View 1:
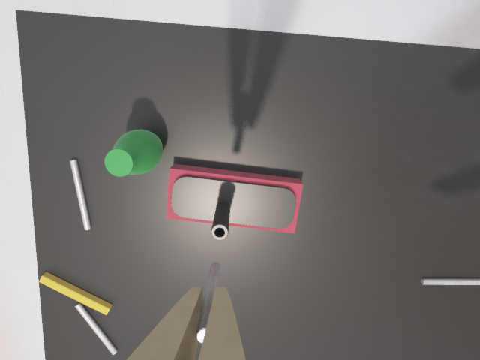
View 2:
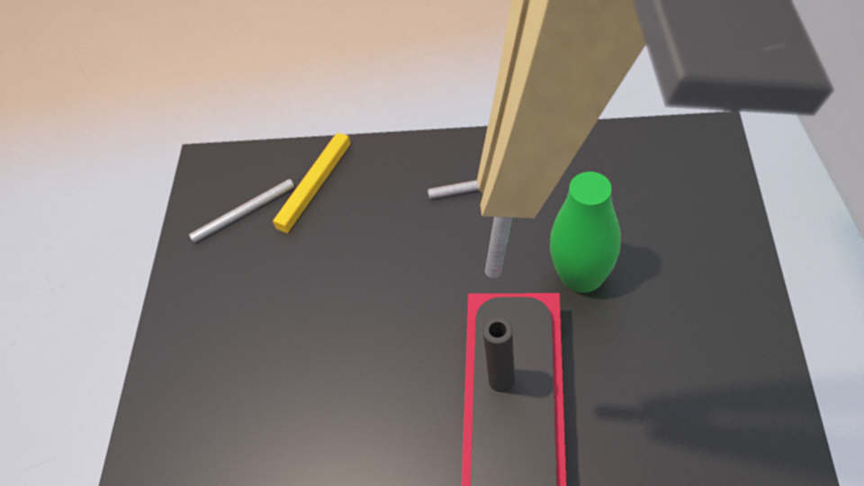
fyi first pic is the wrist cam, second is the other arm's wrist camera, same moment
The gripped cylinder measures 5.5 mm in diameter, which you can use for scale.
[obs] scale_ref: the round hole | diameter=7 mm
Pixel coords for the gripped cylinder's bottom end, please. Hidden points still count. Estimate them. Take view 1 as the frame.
(215, 266)
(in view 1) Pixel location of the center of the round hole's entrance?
(219, 232)
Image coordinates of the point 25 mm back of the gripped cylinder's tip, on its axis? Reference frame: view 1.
(212, 287)
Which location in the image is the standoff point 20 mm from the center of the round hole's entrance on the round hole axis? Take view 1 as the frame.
(217, 246)
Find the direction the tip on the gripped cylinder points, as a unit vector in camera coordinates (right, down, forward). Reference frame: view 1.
[0.00, -0.11, 0.99]
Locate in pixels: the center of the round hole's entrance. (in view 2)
(497, 329)
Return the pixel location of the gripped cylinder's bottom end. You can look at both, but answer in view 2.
(492, 272)
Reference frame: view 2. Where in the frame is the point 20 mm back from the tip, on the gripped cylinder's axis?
(499, 239)
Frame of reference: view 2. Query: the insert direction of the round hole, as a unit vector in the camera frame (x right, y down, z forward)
[0.11, 0.55, 0.83]
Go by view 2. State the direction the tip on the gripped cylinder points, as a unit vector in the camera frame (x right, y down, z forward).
[-0.03, 0.55, 0.83]
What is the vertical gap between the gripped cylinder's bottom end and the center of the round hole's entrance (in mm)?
43.8
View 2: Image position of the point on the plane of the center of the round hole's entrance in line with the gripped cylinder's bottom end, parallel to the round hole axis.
(497, 331)
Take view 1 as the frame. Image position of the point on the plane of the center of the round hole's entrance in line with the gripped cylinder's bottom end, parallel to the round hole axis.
(220, 232)
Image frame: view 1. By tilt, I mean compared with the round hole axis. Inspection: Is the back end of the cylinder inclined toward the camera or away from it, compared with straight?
The back end is inclined 8° toward the camera.
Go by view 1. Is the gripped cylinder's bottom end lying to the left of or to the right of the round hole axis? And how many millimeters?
0.6 mm right
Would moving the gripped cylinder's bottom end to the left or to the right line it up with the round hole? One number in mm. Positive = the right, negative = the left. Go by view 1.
-0.6
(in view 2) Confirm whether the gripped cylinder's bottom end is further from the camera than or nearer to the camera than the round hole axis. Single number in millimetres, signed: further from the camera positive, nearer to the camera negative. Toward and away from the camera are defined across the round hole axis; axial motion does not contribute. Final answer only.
-0.6
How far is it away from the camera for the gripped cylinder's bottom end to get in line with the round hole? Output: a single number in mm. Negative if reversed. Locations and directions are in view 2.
+0.6
